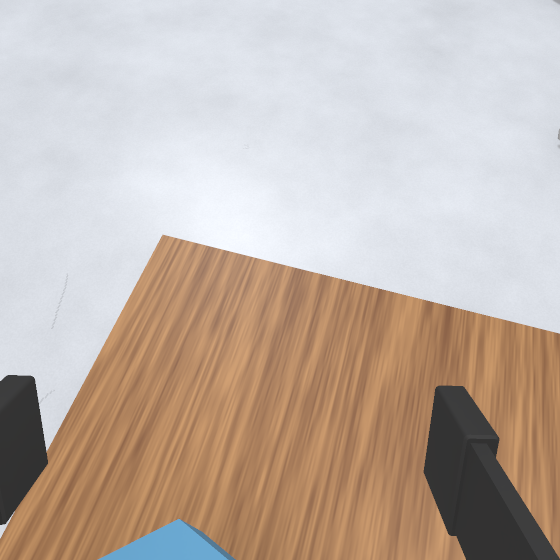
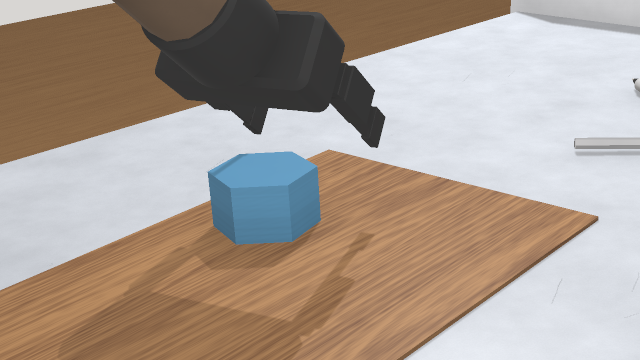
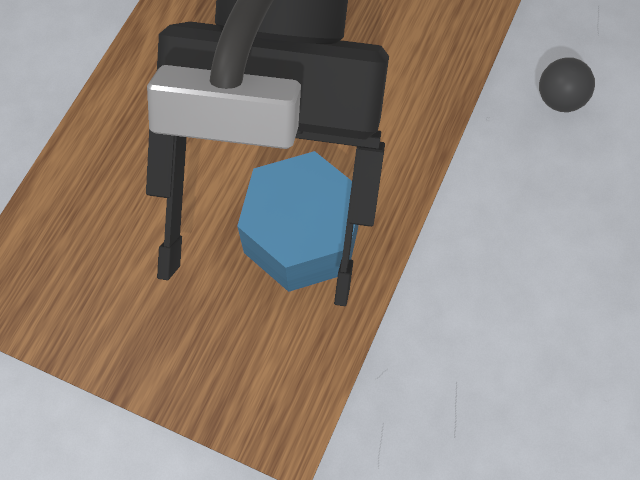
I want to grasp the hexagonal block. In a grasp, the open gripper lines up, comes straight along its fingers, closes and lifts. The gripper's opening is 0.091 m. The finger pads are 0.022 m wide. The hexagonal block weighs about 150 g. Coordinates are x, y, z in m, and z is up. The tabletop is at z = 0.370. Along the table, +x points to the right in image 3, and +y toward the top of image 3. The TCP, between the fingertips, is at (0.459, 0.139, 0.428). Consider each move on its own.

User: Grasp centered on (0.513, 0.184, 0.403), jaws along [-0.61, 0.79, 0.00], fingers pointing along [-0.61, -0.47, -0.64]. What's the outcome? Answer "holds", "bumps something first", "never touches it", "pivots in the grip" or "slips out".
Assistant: bumps something first

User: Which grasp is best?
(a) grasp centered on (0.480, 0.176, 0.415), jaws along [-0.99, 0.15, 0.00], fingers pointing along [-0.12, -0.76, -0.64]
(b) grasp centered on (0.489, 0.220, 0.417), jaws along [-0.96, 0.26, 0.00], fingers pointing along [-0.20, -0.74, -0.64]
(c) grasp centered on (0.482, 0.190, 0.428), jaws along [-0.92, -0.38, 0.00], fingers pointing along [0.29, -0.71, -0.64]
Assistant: (a)

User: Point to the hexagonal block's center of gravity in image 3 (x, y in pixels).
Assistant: (301, 222)

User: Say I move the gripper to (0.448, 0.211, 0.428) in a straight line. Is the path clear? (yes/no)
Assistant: yes

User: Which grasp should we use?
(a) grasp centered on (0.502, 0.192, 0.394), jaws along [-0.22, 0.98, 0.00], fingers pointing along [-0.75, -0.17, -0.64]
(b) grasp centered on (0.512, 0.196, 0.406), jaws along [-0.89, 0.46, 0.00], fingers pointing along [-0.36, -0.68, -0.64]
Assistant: (a)

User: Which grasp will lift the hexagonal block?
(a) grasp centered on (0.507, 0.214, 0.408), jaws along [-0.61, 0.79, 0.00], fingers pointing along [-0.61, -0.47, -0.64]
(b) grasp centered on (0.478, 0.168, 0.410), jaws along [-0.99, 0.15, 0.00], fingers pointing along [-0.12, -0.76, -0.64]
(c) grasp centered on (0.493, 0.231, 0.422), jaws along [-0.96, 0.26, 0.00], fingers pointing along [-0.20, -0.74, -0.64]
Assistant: (b)

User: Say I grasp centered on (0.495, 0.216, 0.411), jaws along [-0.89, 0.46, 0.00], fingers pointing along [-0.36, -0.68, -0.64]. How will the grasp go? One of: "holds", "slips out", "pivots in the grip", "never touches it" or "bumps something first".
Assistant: slips out

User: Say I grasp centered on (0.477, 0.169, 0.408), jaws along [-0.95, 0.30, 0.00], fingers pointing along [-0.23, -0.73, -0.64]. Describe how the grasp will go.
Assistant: It's held firmly, and lifts cleanly.

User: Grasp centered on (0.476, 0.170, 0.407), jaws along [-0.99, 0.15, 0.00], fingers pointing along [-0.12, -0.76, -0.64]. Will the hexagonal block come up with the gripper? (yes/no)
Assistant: yes

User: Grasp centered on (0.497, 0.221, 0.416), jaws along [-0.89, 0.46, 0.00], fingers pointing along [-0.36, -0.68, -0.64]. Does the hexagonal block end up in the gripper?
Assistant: No.

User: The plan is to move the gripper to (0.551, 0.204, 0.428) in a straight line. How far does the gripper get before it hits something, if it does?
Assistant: All the way

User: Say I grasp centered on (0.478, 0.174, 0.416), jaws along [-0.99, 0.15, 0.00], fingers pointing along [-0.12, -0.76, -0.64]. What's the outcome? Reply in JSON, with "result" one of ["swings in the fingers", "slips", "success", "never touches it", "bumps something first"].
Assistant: {"result": "success"}

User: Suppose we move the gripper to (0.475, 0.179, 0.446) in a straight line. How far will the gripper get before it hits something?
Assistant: All the way
